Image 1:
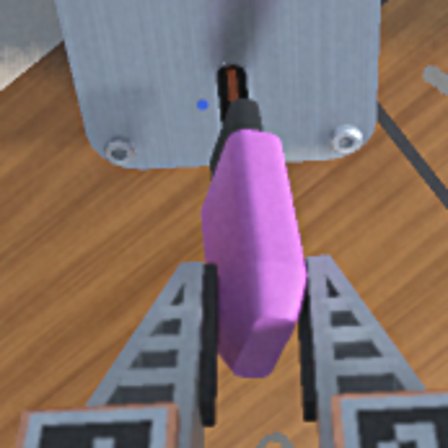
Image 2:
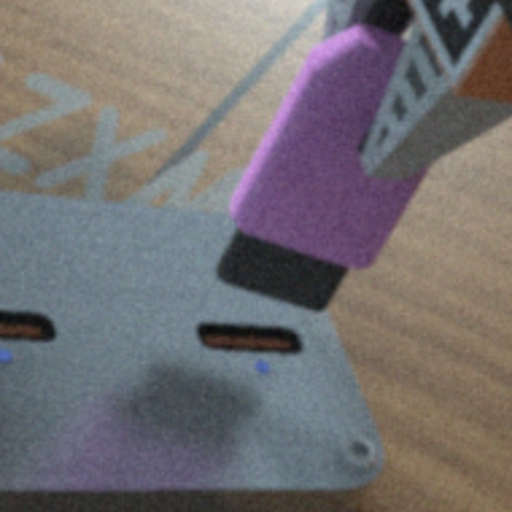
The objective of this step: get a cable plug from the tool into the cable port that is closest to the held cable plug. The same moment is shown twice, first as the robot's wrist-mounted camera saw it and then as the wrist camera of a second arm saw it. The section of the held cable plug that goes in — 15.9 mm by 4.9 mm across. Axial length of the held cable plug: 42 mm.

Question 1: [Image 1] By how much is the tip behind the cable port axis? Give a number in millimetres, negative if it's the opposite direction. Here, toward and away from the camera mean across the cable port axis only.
-1.7
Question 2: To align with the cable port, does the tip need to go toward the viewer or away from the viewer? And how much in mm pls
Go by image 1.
1.7 mm away
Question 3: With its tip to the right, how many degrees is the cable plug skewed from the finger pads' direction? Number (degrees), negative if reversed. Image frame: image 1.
-5
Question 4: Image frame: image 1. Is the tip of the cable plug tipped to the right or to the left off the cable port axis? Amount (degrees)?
6° left
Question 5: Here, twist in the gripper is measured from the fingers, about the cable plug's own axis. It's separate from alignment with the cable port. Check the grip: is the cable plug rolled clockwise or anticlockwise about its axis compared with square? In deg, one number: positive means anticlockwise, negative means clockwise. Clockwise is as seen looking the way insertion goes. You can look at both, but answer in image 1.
-20
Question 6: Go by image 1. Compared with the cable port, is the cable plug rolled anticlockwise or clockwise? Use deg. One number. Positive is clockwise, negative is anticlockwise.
20
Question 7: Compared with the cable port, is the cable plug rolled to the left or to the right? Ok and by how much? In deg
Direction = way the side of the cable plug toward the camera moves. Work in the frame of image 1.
20° right
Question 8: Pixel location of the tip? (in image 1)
(233, 134)
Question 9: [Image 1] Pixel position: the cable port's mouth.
(233, 102)
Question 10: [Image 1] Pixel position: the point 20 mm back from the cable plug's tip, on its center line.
(246, 223)
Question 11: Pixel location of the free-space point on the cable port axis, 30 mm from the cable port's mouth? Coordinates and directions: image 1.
(232, 230)
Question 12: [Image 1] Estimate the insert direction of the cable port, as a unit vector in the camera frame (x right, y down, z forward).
[-0.03, -0.66, 0.75]
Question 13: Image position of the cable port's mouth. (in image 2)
(250, 338)
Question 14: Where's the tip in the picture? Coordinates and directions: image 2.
(271, 288)
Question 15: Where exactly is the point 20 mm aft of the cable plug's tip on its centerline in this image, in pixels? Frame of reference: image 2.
(332, 179)
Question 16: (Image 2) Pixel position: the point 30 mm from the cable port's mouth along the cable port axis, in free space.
(346, 193)
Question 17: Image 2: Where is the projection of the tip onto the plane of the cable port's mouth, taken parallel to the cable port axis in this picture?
(239, 337)
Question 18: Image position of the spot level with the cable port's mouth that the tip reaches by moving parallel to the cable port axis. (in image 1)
(233, 95)
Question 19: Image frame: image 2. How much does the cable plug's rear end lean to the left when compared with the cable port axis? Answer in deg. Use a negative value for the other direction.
3
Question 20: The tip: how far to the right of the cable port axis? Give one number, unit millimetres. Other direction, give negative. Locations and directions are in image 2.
-1.4
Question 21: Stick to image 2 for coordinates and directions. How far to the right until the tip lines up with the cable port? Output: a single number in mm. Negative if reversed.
1.4
